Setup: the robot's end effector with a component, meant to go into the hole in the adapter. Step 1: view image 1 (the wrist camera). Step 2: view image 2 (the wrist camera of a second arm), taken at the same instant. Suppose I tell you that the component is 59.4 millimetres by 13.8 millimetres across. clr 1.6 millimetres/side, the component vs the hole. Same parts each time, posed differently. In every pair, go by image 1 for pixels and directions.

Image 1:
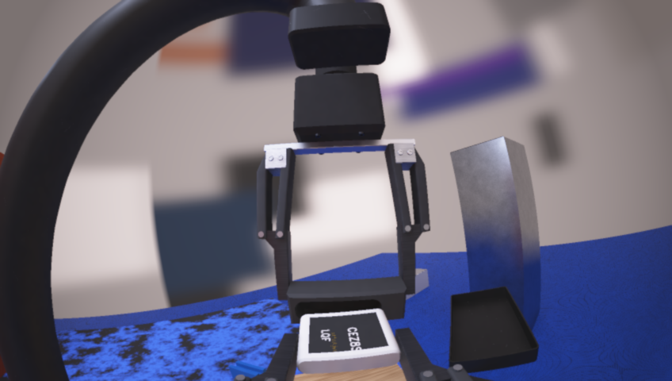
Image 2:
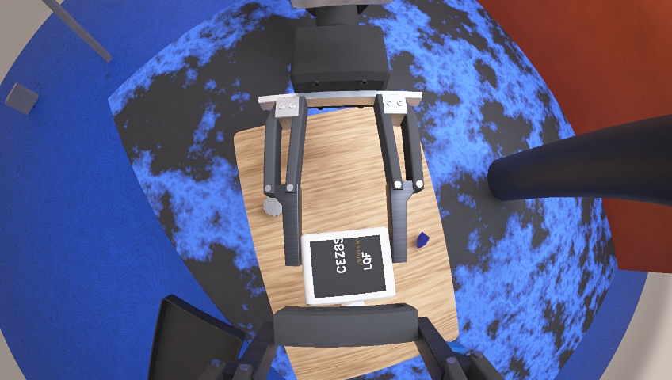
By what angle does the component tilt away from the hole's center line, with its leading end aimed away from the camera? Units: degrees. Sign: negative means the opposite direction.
+1

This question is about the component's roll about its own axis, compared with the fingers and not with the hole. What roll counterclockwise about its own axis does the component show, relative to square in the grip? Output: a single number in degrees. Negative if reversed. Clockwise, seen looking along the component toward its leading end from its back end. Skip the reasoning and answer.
0

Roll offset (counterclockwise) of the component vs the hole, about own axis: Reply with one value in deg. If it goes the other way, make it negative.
0

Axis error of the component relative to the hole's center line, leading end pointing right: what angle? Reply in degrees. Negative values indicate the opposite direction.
-4

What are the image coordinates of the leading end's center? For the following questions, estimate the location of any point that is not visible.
[342, 319]

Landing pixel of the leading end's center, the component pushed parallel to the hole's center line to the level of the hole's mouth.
[342, 315]

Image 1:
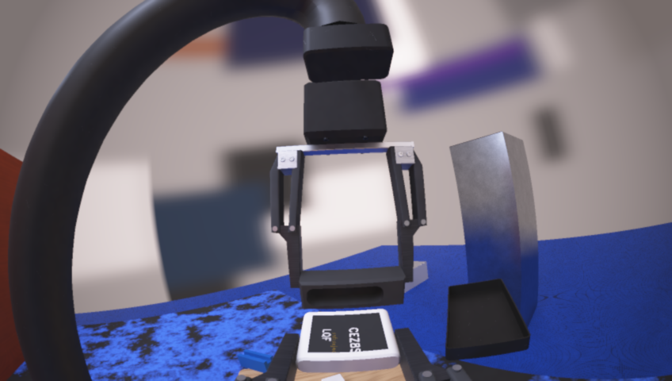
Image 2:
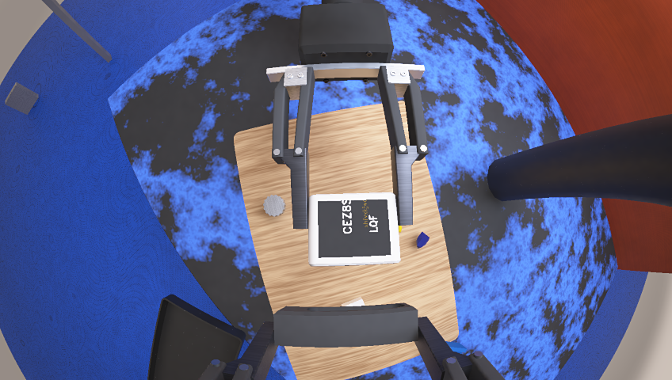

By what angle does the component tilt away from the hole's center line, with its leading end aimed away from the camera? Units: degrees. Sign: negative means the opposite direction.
0

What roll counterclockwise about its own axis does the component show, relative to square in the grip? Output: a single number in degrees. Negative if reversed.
0

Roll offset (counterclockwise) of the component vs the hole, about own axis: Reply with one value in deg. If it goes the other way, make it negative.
0

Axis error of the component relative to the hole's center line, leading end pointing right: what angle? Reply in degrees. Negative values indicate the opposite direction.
0

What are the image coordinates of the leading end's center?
[346, 317]

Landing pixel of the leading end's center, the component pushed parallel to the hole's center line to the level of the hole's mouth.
[344, 296]

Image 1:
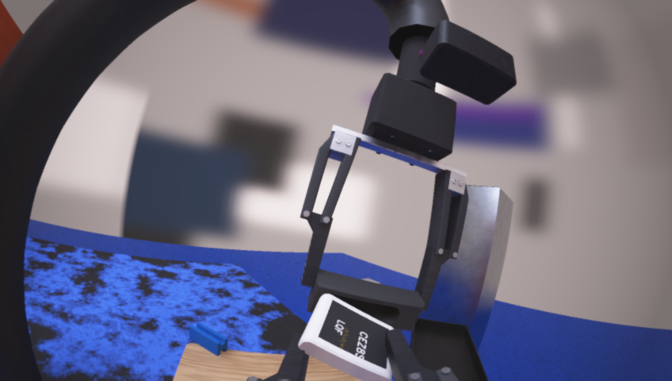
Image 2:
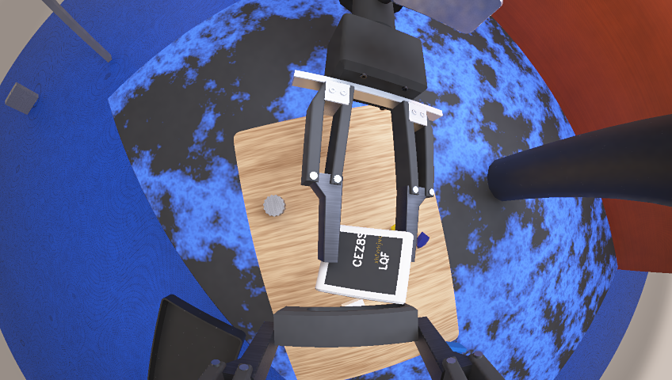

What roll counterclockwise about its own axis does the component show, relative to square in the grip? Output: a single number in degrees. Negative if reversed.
-32

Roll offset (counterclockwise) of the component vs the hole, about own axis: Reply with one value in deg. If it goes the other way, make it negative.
-12

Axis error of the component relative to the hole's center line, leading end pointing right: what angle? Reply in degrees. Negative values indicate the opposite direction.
+14

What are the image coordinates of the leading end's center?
[357, 316]

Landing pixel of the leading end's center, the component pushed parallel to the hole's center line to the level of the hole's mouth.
[356, 311]

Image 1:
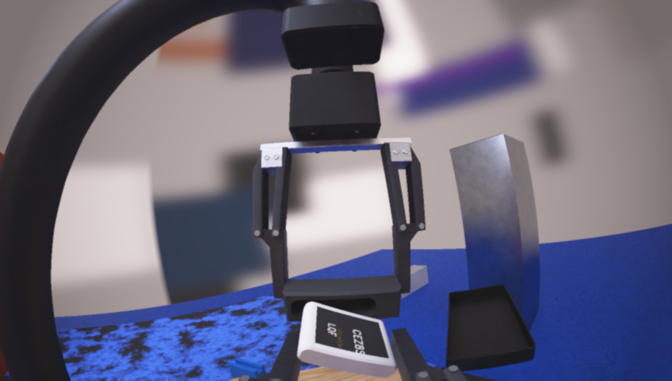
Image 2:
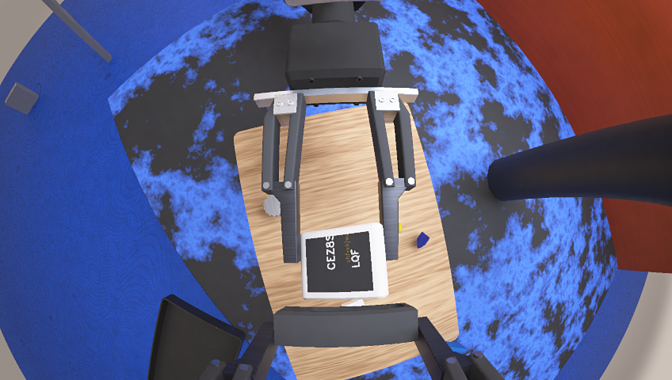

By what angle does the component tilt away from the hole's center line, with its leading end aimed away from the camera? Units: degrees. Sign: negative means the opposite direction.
0

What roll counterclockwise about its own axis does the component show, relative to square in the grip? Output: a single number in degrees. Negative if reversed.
-24

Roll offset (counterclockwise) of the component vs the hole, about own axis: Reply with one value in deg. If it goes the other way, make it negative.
-24

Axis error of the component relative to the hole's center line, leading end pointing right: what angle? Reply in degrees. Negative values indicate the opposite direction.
-2

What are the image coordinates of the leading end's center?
[344, 318]

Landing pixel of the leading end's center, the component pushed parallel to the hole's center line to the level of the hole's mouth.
[344, 313]

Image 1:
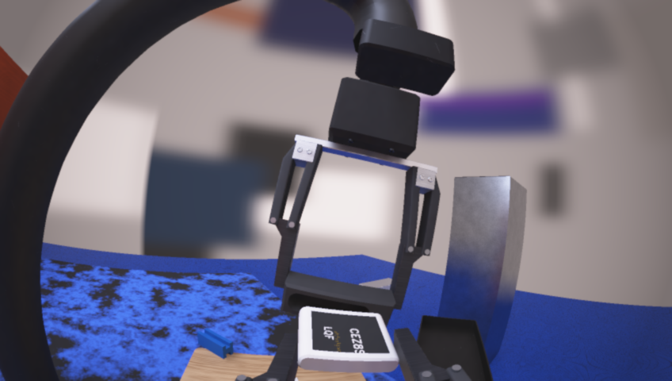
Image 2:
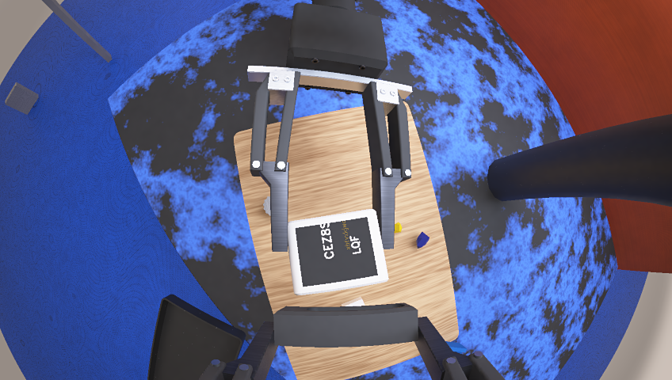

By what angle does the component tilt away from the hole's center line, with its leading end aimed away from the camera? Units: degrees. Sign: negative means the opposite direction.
-2

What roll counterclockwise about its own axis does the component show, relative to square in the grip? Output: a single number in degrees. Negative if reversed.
-15

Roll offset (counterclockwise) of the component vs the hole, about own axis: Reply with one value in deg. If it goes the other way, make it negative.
0

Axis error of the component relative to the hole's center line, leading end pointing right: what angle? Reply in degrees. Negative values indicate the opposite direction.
-7

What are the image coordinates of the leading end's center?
[341, 317]

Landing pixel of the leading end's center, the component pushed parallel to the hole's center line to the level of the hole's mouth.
[341, 306]
